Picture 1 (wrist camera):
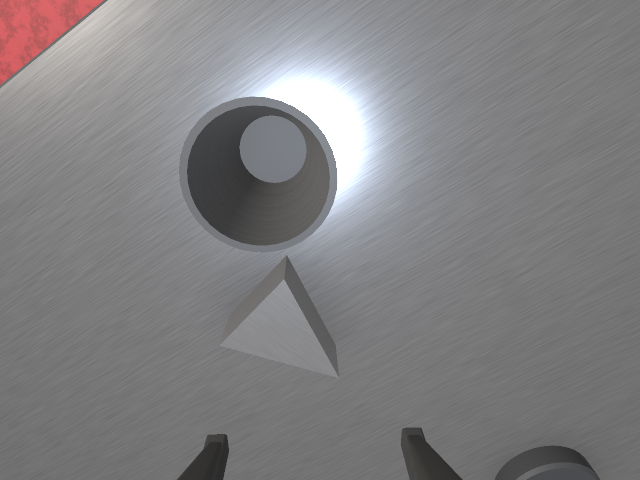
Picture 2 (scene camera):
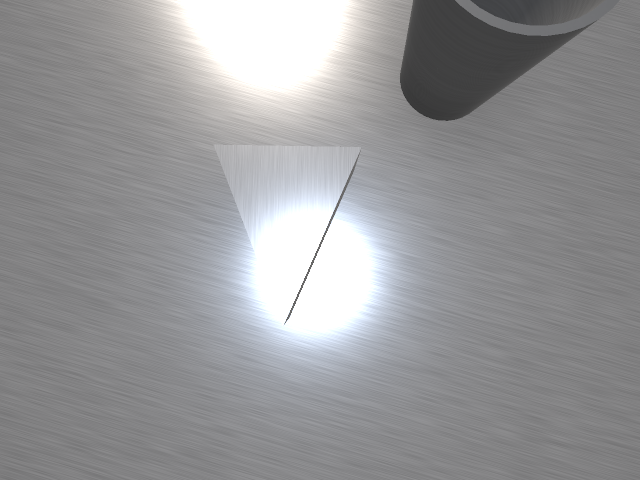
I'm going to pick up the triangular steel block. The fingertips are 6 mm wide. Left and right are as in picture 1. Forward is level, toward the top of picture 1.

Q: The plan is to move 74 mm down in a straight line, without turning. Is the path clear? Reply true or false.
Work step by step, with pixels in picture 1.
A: Path of the gripper's tip: [315, 439] to [312, 322]
Height above the table: 156 mm to 82 mm
Nothing is in the way.
Answer: true
